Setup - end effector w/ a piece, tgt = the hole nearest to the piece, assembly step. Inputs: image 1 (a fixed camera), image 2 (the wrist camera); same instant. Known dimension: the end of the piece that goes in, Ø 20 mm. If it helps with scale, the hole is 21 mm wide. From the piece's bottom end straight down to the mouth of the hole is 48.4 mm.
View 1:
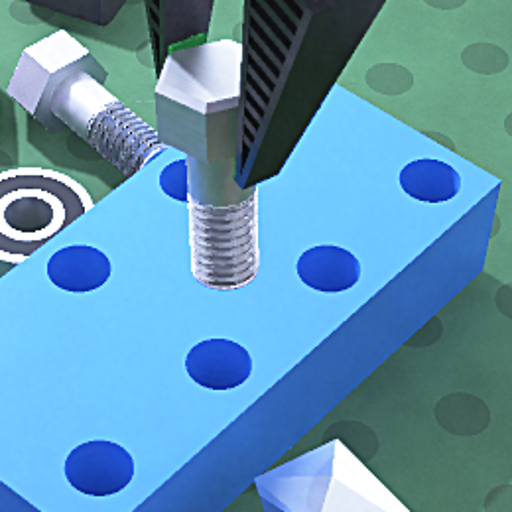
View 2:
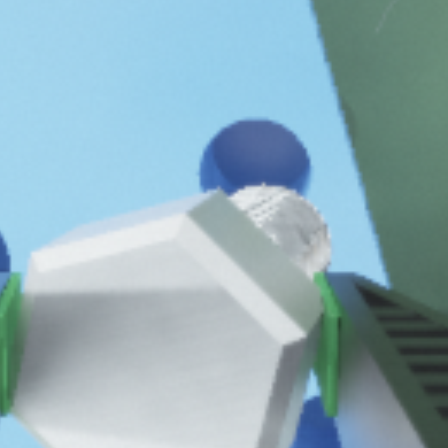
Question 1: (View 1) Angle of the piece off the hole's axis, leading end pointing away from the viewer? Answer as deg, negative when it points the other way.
-8

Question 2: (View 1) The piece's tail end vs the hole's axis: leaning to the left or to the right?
Left

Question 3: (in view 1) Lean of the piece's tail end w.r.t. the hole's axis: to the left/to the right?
Left

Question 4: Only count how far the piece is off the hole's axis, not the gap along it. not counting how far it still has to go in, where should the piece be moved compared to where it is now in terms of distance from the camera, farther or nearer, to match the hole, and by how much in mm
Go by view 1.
farther, 5 mm
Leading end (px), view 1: (225, 271)
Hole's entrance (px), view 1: (218, 364)
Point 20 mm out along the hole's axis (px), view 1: (221, 321)
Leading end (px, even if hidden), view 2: (270, 247)
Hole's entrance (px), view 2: (255, 174)
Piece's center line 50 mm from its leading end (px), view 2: (188, 330)
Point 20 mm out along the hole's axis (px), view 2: (250, 194)
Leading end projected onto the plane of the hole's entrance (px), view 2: (277, 189)
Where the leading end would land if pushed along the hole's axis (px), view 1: (218, 376)

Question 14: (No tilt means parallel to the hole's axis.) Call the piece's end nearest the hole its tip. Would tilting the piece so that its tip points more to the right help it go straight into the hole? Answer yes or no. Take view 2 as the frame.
no

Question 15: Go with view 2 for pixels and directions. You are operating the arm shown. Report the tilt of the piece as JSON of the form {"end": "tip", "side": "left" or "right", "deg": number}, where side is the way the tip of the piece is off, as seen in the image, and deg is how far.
{"end": "tip", "side": "right", "deg": 10}
